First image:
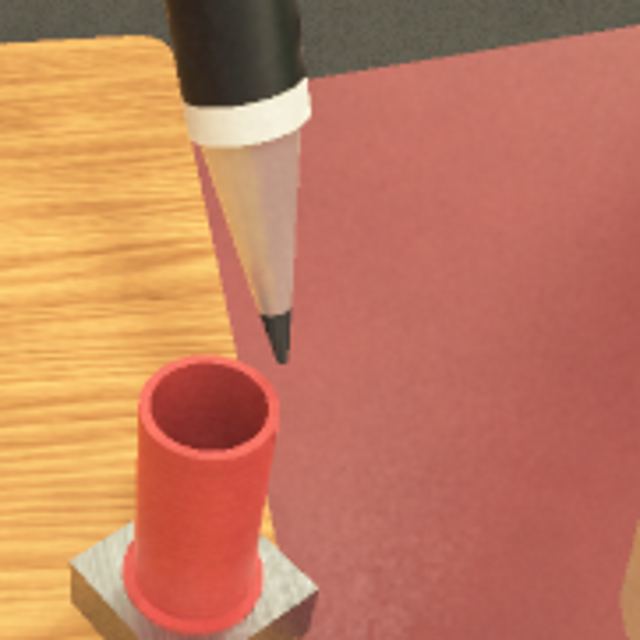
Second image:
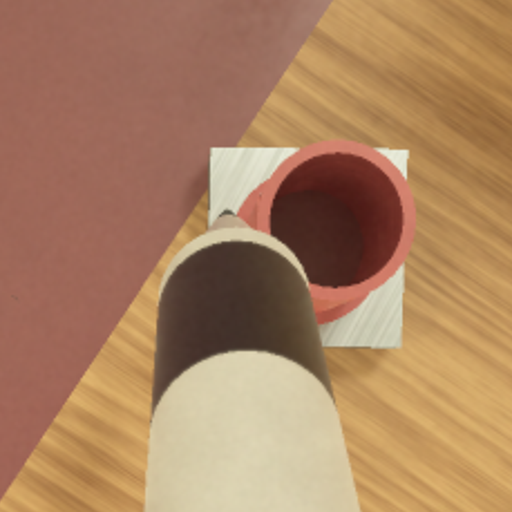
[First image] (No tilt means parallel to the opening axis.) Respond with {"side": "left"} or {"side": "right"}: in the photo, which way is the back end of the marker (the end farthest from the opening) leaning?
{"side": "left"}
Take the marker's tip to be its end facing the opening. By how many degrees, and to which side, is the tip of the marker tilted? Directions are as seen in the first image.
14° to the right
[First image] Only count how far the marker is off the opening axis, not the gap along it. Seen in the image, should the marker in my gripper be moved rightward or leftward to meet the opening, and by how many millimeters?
Leftward, 10.0 mm
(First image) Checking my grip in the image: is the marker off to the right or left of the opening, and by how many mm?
Right, 10.0 mm
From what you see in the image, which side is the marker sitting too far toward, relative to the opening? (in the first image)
The right
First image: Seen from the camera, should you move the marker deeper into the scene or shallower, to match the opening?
Shallower
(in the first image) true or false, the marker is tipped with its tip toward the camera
true
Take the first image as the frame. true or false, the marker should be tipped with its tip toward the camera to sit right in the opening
false
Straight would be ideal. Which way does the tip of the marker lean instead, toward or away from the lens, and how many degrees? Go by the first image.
Toward the lens, 14°
